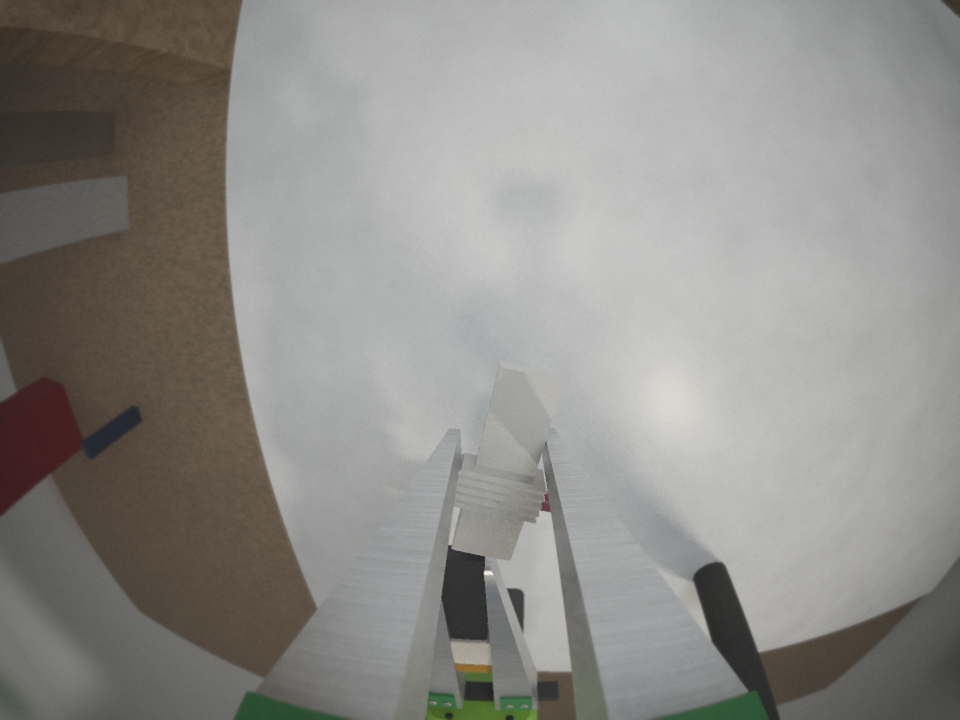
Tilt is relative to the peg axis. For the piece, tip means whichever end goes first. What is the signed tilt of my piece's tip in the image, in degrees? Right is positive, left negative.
-14.0°
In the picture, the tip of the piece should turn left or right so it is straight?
right
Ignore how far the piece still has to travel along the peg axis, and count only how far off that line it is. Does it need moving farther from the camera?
Yes.
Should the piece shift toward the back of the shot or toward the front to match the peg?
Toward the back
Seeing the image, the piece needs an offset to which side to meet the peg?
The left
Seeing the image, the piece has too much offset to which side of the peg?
The right
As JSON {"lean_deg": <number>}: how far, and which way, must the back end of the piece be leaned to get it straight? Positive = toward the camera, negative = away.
{"lean_deg": 2.4}
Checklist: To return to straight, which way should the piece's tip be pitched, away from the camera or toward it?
The tip should be pitched 2.4° away from the camera.
